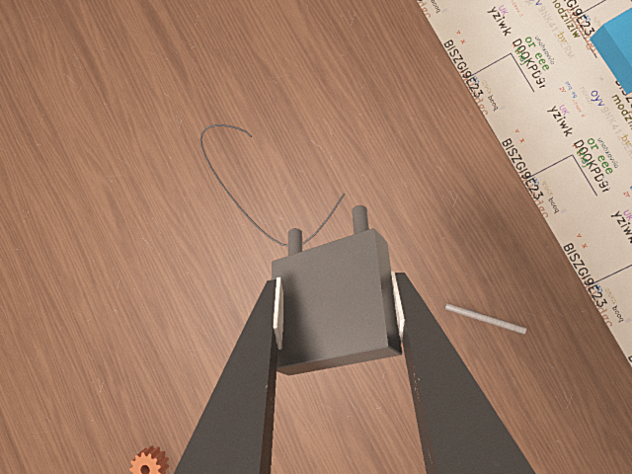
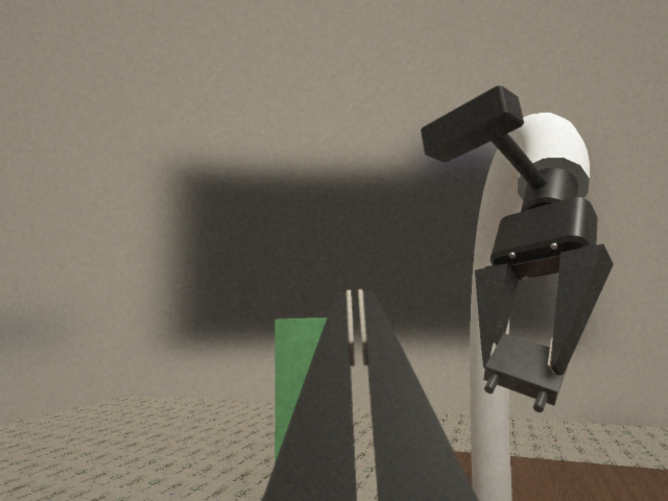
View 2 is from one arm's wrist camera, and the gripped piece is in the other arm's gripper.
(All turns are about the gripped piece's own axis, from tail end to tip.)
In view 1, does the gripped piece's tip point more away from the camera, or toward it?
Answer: away
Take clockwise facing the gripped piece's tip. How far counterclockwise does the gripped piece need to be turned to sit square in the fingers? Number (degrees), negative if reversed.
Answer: +28
